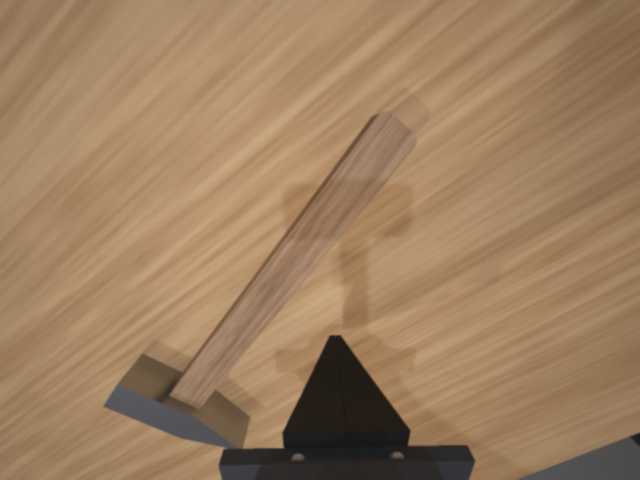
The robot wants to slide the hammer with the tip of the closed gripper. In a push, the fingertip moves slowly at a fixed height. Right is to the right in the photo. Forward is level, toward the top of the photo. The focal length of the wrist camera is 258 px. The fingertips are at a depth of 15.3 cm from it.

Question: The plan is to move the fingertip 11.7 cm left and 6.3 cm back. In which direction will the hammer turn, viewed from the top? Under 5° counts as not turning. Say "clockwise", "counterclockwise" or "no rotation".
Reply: clockwise
